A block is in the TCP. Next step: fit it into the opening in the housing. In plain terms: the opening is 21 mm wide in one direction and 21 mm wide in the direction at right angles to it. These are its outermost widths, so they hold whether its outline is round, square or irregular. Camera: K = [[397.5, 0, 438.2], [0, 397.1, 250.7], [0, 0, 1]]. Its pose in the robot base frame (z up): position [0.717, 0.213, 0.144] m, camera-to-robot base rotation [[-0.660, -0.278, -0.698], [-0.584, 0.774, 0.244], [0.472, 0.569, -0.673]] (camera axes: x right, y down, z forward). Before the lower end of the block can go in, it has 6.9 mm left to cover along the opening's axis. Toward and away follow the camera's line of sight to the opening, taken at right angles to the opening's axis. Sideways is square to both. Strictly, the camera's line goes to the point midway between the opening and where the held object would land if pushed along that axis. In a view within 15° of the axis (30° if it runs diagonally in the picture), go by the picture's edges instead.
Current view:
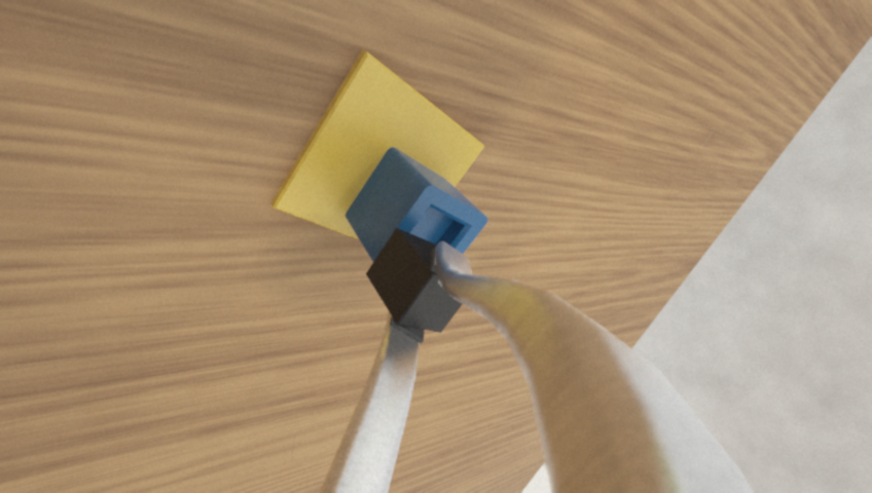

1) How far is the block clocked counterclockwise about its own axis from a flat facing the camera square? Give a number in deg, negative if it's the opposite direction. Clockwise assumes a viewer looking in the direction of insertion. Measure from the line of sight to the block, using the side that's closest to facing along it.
+25

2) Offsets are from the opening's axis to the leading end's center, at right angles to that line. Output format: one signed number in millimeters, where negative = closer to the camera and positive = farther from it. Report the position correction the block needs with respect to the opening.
10.2

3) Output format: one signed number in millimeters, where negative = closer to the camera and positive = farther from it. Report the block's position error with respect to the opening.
-10.2

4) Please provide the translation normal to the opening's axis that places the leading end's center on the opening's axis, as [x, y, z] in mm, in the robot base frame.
[-14.4, -8.5, 0.0]

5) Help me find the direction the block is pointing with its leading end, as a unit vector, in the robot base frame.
[-0.01, 0.03, -1.00]

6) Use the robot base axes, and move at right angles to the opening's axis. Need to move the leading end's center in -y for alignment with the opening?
Yes

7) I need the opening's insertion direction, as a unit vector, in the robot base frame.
[0.00, 0.00, -1.00]

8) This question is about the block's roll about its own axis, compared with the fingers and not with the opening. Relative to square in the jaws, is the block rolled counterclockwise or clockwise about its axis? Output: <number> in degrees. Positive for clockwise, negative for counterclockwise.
0

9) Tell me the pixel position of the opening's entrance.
(434, 240)

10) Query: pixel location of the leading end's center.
(401, 258)

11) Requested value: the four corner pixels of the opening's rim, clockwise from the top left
(431, 209), (467, 227), (436, 268), (398, 254)

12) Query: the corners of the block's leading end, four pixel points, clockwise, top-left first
(396, 228), (434, 244), (406, 284), (366, 272)

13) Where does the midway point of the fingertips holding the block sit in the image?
(427, 284)

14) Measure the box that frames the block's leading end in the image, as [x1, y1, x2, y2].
[366, 228, 434, 284]

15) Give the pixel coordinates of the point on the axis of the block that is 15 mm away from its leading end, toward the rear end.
(421, 283)

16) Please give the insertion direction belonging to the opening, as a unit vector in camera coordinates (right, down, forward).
[-0.47, -0.57, 0.67]

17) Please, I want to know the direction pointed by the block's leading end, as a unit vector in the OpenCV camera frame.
[-0.48, -0.54, 0.69]

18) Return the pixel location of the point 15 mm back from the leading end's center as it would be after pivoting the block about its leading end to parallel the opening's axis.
(420, 284)

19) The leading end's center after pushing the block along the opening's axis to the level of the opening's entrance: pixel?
(393, 247)

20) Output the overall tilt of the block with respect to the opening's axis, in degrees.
2
